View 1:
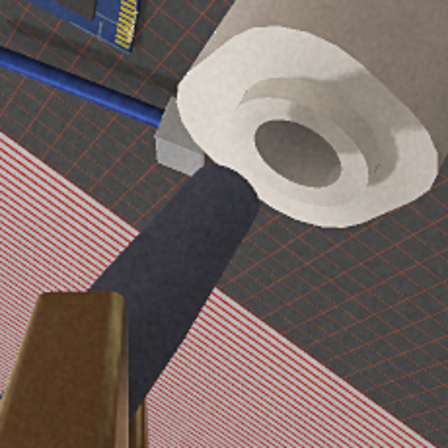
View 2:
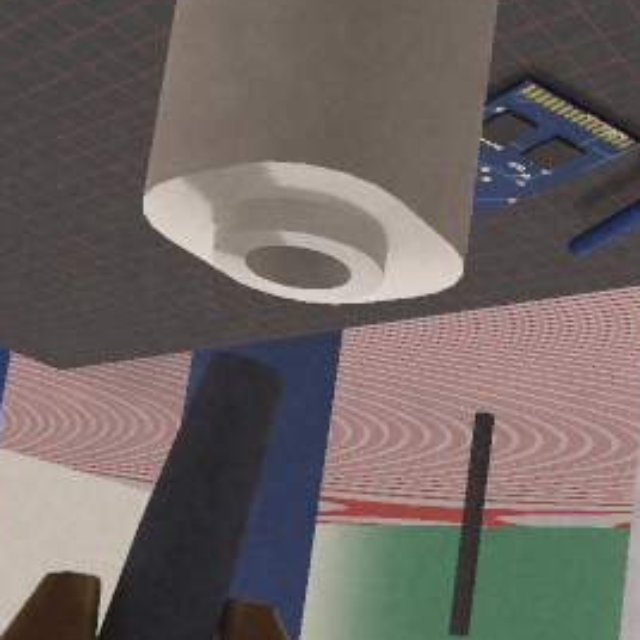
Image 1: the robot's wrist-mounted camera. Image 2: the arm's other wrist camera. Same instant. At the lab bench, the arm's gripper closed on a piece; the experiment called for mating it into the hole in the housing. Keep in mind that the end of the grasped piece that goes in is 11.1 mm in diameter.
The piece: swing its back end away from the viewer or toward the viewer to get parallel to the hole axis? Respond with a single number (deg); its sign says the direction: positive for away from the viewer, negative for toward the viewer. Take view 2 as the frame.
1

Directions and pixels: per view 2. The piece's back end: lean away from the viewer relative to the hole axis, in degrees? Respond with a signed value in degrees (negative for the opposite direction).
-1

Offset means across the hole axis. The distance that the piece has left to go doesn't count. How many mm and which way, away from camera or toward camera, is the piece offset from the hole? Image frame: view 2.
3.4 mm away from the camera.

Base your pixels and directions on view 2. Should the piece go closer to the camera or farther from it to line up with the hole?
Closer

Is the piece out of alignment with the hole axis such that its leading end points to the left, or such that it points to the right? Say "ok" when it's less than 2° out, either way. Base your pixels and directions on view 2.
right

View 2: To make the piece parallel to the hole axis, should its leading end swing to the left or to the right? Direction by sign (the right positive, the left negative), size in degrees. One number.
-10
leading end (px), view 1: [226, 194]
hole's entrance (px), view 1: [297, 154]
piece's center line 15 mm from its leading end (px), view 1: [162, 280]
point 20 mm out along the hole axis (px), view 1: [224, 281]
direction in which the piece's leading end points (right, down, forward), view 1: [0.43, -0.66, 0.61]
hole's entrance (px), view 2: [297, 268]
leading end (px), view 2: [247, 369]
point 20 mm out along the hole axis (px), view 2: [271, 449]
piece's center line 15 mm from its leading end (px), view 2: [203, 498]
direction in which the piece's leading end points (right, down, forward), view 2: [0.30, -0.94, 0.17]
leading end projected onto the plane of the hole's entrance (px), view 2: [262, 274]
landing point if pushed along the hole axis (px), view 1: [265, 128]

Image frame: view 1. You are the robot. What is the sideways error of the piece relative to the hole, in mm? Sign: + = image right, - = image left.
-4.9 mm
